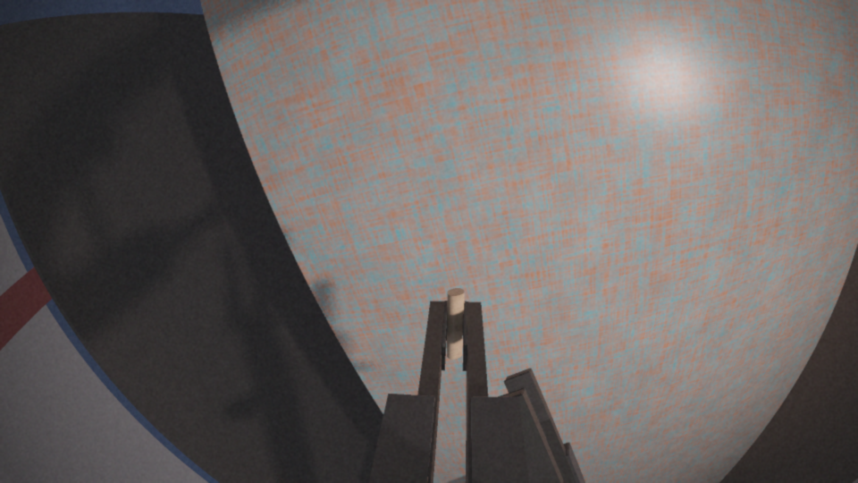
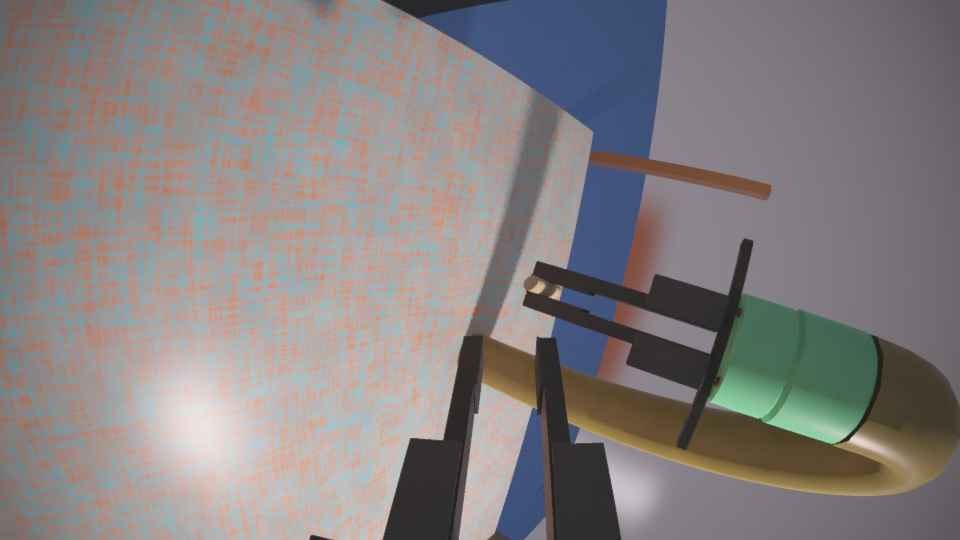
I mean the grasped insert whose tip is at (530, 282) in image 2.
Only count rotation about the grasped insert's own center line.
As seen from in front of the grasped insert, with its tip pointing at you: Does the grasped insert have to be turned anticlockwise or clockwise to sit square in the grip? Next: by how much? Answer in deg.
Anticlockwise, 28°
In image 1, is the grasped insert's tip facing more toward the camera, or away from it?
Away
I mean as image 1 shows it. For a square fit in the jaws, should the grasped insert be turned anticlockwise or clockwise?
Clockwise
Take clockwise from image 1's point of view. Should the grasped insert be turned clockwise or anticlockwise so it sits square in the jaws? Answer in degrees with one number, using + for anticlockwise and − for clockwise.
-28
